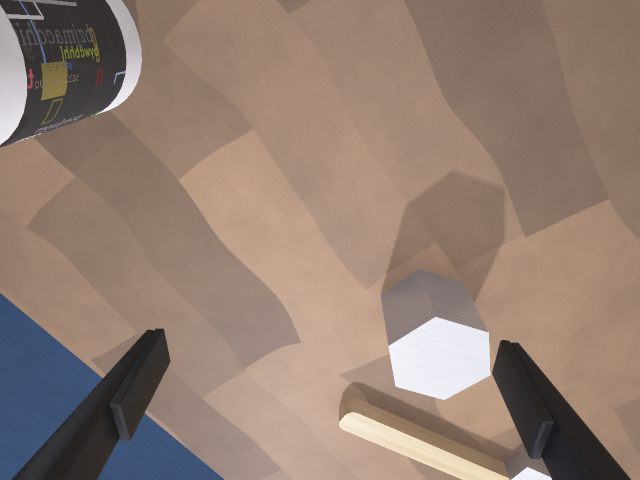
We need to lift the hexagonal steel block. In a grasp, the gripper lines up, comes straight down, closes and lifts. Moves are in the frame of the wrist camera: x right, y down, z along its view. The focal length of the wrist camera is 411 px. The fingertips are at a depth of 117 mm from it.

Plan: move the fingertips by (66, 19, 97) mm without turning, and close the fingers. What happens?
It's held firmly, and lifts cleanly.

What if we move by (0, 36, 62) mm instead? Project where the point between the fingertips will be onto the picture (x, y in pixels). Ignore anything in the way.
(326, 395)

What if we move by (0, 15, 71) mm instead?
(326, 340)
